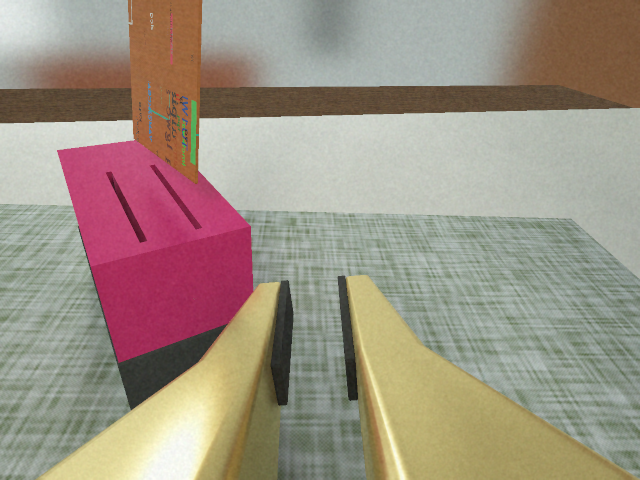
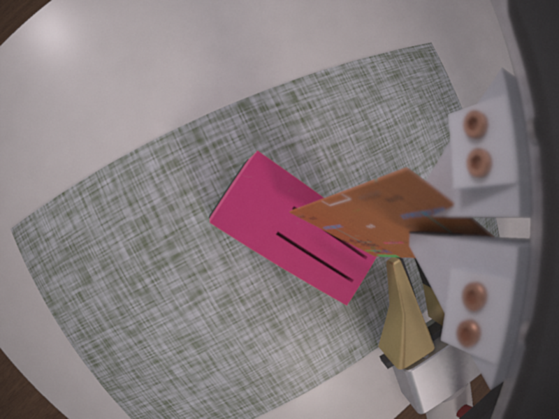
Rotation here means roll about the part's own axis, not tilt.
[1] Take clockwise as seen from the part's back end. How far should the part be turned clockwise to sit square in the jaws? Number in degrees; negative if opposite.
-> -25
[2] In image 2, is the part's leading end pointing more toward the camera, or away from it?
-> Away
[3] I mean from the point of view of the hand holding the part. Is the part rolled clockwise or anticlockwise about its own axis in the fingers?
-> Clockwise
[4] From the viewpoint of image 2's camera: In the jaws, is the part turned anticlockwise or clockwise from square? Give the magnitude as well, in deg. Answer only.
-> 25° clockwise
